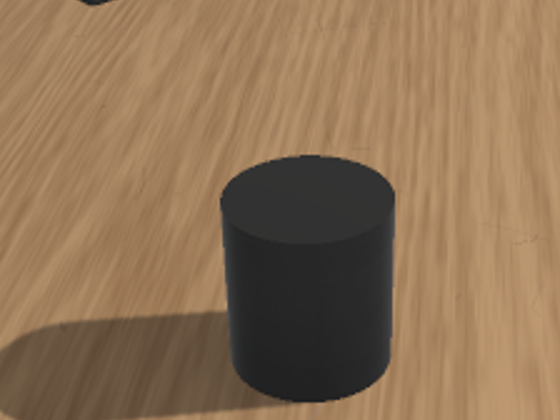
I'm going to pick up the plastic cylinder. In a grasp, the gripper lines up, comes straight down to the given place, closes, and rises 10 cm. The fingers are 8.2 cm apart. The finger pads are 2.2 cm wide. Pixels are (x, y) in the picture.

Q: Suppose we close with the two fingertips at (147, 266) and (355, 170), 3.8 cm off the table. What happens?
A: It slips out as the fingers close.
